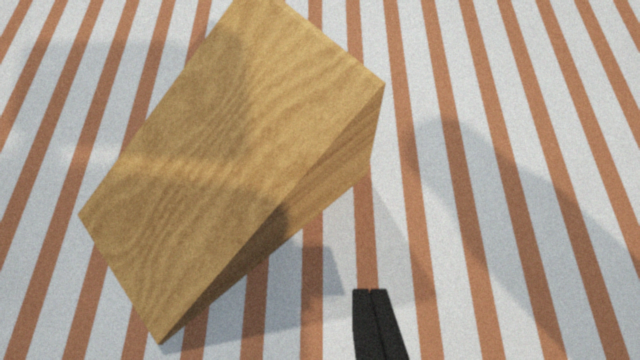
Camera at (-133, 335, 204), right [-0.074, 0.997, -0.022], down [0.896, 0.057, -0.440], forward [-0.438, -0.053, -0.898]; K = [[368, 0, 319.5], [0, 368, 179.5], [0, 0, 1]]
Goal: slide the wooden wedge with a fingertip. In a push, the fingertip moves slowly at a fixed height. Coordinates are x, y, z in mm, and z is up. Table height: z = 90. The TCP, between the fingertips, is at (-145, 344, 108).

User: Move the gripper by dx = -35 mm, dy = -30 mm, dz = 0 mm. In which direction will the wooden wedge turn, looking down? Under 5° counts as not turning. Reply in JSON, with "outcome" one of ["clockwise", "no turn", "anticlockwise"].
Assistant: {"outcome": "no turn"}

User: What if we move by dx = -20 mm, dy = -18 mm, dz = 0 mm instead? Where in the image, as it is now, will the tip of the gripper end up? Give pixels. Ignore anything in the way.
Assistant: (303, 227)

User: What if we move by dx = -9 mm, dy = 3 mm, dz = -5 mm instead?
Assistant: (379, 277)

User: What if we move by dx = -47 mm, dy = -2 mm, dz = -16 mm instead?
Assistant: (359, 170)

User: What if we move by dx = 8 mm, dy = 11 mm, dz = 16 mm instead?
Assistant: (433, 347)

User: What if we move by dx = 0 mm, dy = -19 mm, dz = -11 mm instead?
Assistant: (296, 309)

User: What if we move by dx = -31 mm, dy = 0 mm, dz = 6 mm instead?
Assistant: (373, 186)
